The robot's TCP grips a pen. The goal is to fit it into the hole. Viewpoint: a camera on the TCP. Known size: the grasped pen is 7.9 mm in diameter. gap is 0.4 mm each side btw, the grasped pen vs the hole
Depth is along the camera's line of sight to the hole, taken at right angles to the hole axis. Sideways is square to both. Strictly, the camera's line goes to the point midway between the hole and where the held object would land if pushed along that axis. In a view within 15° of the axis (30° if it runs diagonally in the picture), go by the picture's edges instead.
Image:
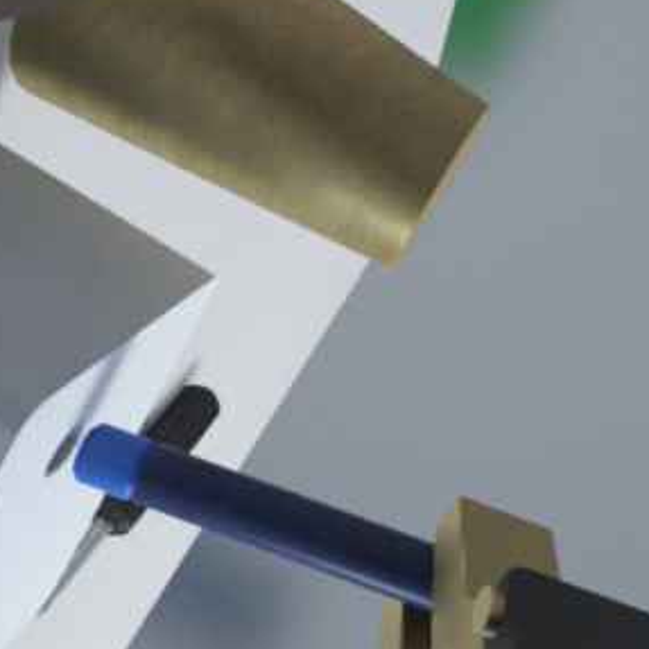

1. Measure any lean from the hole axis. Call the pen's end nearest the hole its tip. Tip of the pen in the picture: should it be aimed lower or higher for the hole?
higher

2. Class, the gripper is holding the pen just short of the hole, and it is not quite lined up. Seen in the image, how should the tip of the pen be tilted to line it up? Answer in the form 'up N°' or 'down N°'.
up 11.0°

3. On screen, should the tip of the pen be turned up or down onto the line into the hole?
up
